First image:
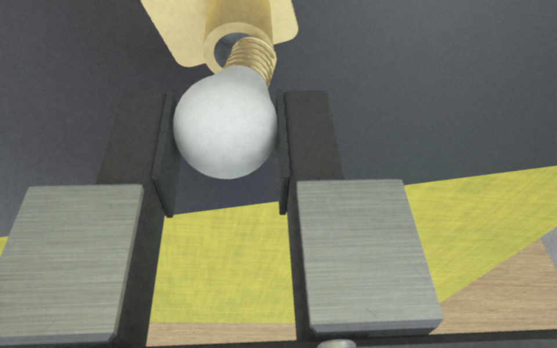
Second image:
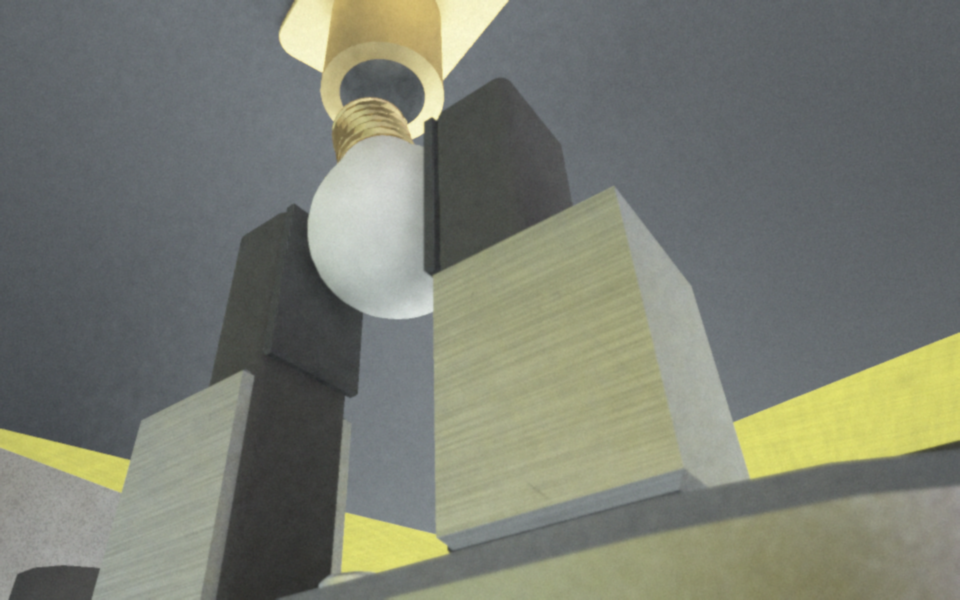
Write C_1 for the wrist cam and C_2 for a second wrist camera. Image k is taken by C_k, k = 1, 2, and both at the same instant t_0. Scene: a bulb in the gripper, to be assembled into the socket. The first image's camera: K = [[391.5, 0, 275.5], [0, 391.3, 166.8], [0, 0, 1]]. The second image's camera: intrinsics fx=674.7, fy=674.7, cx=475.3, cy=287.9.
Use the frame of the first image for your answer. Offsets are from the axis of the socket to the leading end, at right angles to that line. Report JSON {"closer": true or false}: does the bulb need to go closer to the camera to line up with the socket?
{"closer": false}
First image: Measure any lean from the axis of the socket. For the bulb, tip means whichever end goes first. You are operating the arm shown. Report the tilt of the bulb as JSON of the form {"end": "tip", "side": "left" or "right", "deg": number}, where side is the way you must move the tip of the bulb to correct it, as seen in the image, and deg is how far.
{"end": "tip", "side": "left", "deg": 15}
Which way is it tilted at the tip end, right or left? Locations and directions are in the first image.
right
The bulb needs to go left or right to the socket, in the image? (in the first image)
Left
